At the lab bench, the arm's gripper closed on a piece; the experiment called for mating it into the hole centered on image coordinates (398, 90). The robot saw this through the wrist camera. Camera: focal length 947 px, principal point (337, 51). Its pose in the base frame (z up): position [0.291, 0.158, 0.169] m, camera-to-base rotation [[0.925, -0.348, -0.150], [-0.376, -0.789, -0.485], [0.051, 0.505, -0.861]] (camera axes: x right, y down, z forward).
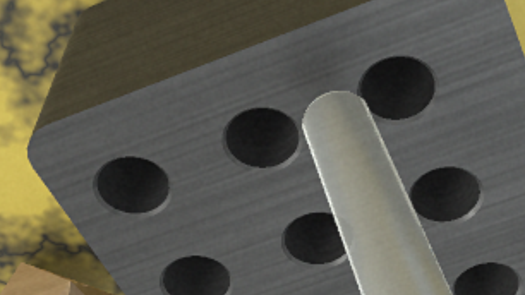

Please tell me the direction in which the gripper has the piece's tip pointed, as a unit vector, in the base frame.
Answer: [-0.15, 0.16, -0.97]
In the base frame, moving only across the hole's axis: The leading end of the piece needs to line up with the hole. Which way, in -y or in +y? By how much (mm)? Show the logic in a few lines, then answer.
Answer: Move right ≈ 10.4 mm, along [0.97, -0.25, 0.00]
Move away from the camera ≈ 3.8 mm, along [-0.25, -0.97, 0.00]
y: 10.4 × -0.25 + 3.8 × -0.97 = -6.3 mm
=> -y, 6.3 mm
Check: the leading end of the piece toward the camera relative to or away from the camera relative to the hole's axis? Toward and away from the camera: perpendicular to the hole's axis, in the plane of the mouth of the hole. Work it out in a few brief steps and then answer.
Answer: Tip at (334, 114), hole at (398, 90)
Gap along the axis ≈ 9.8 mm
Pushed straight in, it lands at (331, 80)
Its miss has a component of 19.9 px toward the camera
Scale that way ≈ 5.27 px/mm
Offset = 19.9 / 5.27 = 3.8 mm
=> Toward
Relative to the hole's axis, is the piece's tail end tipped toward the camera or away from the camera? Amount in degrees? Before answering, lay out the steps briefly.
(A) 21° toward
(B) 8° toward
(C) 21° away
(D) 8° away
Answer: If it were straight, the piece would be seen about 34° from end-on
It's seen about 42° from end-on
Its tail end leans 42 - 34 = 8° away from the camera, so its tip points toward the camera
=> D
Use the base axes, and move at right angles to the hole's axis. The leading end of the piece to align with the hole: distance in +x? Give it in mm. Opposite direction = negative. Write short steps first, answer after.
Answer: Move right ≈ 10.4 mm, along [0.97, -0.25, 0.00]
Move away from the camera ≈ 3.8 mm, along [-0.25, -0.97, 0.00]
x: 10.4 × 0.97 + 3.8 × -0.25 = 9.1 mm
=> 9.1
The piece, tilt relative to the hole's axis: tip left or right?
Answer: Left
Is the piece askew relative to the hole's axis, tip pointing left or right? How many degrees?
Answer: Left, 11°
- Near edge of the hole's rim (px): (394, 59)
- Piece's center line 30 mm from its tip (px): (393, 263)
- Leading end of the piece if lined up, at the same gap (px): (405, 126)
